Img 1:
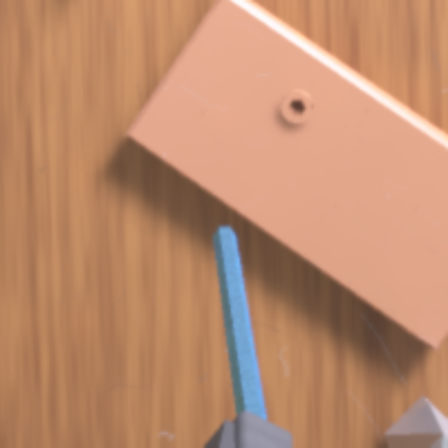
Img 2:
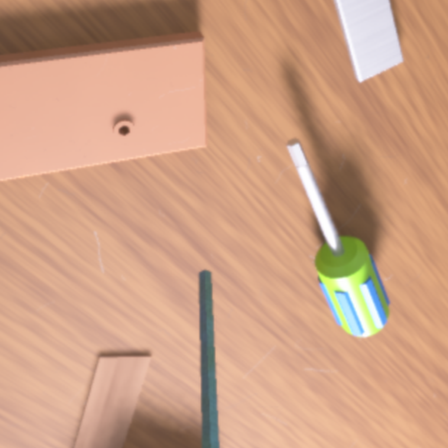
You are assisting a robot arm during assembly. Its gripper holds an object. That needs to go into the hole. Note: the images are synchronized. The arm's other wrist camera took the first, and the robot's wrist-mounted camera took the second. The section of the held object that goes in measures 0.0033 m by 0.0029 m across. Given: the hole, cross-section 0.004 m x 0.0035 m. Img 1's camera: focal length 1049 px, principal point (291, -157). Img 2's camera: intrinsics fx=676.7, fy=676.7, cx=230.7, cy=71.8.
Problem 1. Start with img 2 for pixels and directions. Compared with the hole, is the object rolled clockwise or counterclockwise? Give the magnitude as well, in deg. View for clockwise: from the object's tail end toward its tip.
Hard to tell from this view: probably between 17° clockwise and 17° counterclockwise. I'd look again from closer, or from another side.

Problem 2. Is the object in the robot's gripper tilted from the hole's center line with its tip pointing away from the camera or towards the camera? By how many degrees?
3° away

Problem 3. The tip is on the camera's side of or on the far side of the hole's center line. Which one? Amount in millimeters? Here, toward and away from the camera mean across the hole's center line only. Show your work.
Img 2: tip at (205, 274), hole at (124, 130)
Img 1: tip at (223, 236), hole at (297, 107)
Let g be the gap along the axis, d the offset away from img 2's camera, and s the offset to the right in img 2
s ≈ 7.0 mm
In img 2 it looks 35.6 mm out along the axis: 0.51 g + 0.86 d - 0.03 s = 35.6
In img 1 it looks 19.7 mm out along the axis: 0.27 g - 0.95 d - 0.19 s = 19.7
Solving: g = 72.7 mm, d = -1.5 mm
Answer: 1.5 mm to the camera's side

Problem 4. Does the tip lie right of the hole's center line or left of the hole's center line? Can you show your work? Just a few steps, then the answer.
Tip at (205, 274), hole at (124, 130)
Gap along the axis ≈ 73.3 mm
Pushed straight in, it lands at (144, 118)
Its miss has a component of 22.7 px right
Scale that way ≈ 3.23 px/mm
Offset = 22.7 / 3.23 = 7.0 mm
Answer: Right

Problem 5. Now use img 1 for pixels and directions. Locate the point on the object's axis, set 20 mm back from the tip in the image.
(236, 318)

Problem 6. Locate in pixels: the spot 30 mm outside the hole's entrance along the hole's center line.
(289, 151)

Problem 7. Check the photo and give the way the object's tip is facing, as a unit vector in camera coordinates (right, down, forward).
[-0.14, -0.16, 0.98]

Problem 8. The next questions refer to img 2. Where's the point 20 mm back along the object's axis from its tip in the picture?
(207, 346)

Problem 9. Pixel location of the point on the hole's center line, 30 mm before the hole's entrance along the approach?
(141, 183)

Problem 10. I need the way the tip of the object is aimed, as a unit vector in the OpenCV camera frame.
[-0.06, -0.42, 0.90]

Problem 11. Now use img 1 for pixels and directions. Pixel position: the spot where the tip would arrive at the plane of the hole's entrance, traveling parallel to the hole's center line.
(264, 101)
